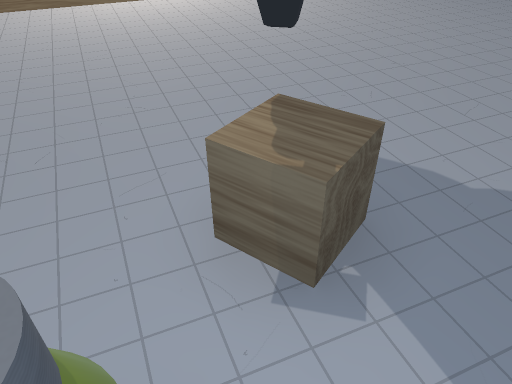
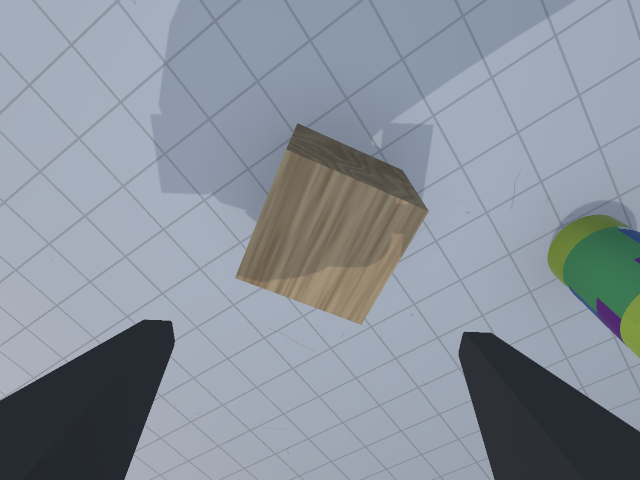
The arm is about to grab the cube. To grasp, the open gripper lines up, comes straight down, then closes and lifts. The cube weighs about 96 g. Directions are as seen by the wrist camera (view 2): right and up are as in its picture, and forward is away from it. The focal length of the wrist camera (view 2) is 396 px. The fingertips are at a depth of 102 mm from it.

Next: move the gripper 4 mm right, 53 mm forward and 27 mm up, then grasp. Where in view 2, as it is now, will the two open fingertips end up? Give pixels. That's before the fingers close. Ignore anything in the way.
(232, 232) and (421, 239)

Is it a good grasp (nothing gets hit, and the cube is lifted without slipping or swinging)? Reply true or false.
true
